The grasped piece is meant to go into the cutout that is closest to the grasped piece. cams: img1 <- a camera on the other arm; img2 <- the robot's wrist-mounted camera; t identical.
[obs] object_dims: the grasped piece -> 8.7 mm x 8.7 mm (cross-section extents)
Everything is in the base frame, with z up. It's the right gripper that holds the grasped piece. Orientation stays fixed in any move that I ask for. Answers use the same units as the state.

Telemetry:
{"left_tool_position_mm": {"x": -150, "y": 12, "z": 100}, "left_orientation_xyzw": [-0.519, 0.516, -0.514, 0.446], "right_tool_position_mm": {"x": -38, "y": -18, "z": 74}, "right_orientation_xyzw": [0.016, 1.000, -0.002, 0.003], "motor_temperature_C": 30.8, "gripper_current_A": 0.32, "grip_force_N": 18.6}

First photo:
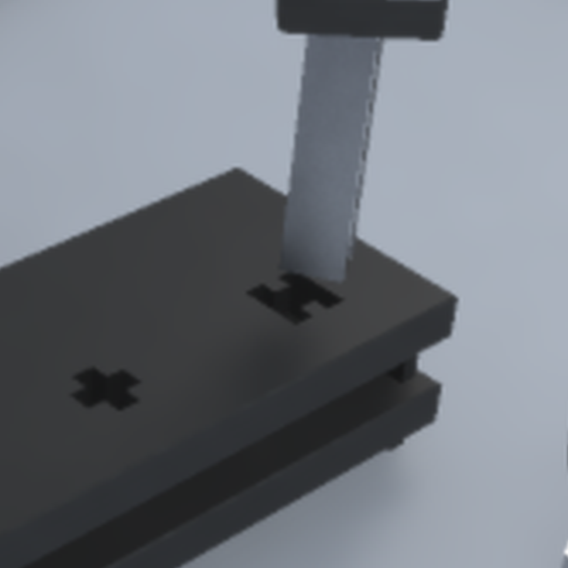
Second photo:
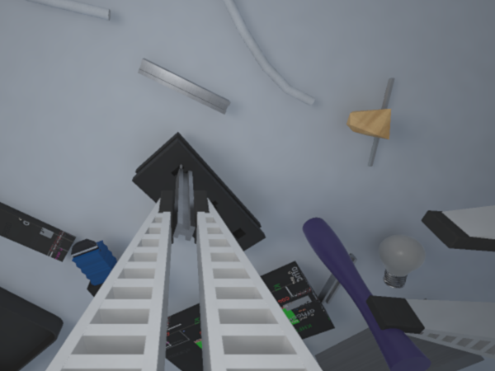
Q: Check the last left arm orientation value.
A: [-0.519, 0.516, -0.514, 0.446]
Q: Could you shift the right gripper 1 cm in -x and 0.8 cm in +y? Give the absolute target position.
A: {"x": -48, "y": -10, "z": 74}
